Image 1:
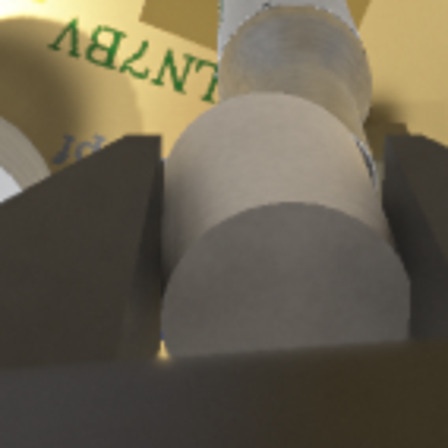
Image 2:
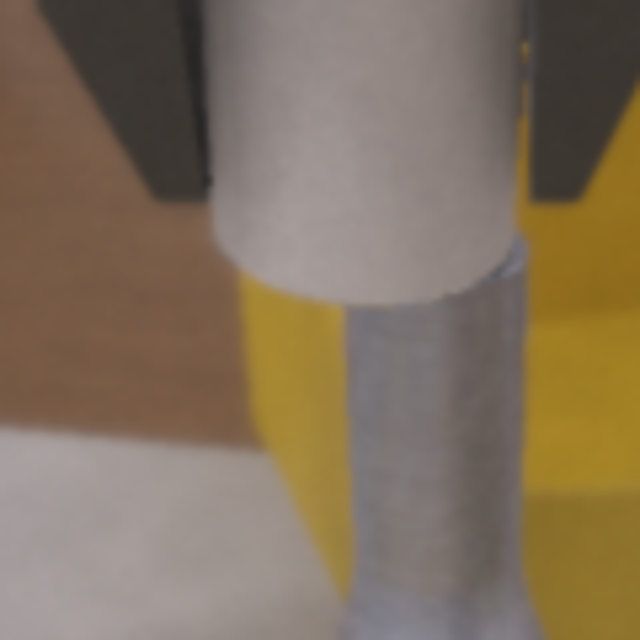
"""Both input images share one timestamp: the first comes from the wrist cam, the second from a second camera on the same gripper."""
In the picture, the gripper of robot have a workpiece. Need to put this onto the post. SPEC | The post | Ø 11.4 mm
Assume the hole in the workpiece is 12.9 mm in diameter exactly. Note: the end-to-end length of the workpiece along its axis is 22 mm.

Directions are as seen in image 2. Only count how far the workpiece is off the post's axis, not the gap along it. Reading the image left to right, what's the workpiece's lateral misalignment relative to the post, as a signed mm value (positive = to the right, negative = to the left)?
-4.2 mm

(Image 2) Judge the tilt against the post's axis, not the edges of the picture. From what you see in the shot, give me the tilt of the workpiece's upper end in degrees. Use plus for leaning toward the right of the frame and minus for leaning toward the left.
3°

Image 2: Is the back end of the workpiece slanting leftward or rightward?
It slants rightward.

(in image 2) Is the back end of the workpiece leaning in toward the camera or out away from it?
toward
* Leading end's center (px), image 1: [264, 188]
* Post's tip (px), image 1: [312, 184]
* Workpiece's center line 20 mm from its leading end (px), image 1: [285, 303]
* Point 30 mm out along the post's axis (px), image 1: [340, 344]
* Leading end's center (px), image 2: [363, 230]
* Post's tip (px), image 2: [434, 245]
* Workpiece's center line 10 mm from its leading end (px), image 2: [364, 44]
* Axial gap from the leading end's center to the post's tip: 0.9 mm
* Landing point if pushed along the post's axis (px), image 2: [364, 246]
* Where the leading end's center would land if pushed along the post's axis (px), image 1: [263, 185]

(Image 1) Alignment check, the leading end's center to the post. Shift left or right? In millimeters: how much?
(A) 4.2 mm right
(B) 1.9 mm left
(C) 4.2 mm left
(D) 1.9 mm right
A

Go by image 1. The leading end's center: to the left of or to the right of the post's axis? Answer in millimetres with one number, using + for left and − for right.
4.2

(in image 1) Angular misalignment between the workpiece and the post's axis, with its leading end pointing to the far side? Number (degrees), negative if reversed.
-4
